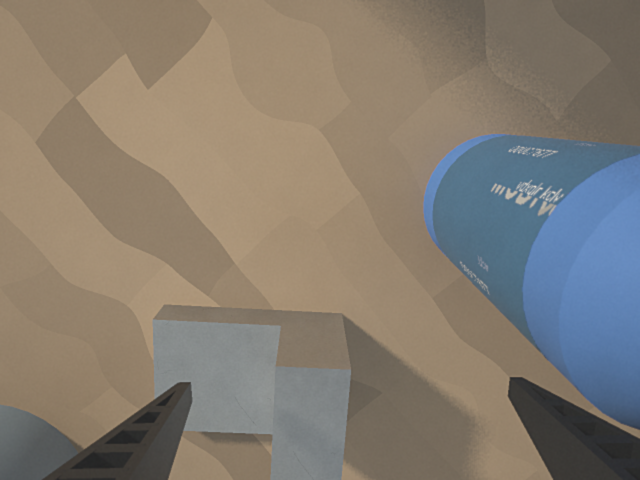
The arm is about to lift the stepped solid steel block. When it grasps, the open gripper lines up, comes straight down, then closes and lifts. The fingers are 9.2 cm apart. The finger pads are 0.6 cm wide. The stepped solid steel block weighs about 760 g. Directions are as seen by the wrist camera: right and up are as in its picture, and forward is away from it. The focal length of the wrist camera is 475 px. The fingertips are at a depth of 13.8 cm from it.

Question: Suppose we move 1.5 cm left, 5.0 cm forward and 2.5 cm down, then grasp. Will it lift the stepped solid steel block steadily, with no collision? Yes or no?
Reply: Yes
